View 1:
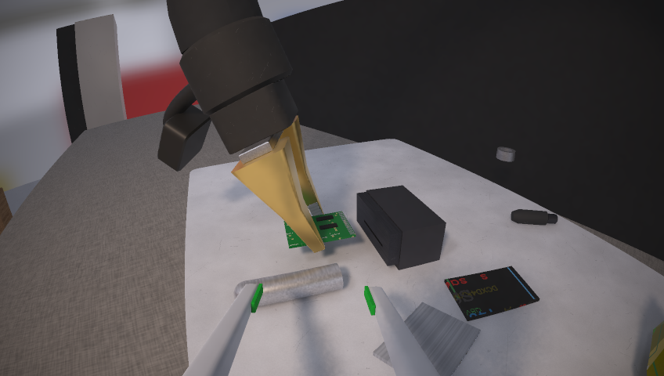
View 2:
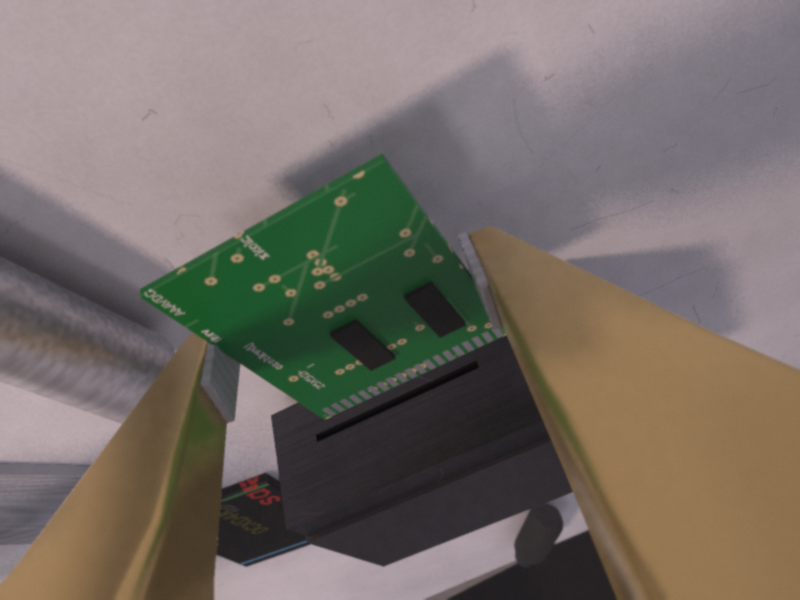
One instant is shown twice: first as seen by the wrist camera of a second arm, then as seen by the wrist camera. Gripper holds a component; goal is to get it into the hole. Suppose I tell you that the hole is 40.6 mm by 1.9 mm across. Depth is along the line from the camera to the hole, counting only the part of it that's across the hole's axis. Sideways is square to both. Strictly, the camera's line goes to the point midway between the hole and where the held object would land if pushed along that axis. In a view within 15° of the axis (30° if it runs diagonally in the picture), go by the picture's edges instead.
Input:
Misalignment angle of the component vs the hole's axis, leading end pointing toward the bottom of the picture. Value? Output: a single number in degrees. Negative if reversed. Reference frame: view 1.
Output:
-1
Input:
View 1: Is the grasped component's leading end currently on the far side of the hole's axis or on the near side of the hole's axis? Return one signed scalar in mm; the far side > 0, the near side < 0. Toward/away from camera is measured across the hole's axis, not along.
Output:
7.0
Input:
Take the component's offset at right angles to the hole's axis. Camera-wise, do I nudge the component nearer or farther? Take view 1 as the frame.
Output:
nearer
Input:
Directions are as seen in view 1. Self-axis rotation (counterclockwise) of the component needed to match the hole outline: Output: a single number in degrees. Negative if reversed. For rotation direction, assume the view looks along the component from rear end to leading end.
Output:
-1
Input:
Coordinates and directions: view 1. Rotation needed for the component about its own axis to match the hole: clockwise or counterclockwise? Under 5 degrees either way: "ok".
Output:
ok
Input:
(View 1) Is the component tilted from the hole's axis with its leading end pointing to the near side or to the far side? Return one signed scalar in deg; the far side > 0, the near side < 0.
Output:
-2
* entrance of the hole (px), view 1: (372, 232)
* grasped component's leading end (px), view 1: (348, 222)
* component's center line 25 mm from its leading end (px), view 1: (318, 228)
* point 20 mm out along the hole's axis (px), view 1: (348, 236)
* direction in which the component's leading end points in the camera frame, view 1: [0.97, -0.15, 0.19]
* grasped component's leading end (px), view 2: (414, 374)
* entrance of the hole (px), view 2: (394, 402)
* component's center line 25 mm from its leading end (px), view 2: (348, 314)
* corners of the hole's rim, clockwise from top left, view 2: (315, 434), (476, 360), (479, 367), (316, 442)
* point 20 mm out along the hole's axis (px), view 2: (347, 369)
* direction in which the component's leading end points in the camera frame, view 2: [0.44, 0.47, 0.76]
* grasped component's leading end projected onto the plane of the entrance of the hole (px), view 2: (448, 402)
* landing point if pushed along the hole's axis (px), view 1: (367, 219)
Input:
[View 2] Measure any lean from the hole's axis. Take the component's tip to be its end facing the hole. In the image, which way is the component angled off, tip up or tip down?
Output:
Tip down
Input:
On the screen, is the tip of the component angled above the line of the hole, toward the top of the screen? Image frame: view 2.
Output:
No
